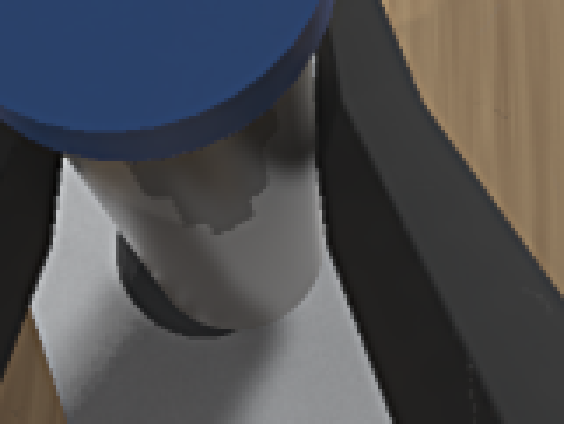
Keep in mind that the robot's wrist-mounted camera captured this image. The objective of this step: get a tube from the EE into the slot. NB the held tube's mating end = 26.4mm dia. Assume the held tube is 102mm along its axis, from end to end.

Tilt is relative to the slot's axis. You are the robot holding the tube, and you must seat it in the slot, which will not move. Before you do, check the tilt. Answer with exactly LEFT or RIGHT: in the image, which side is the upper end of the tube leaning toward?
LEFT

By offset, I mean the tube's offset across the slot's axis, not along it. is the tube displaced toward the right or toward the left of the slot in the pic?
toward the right

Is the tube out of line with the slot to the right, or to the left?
right
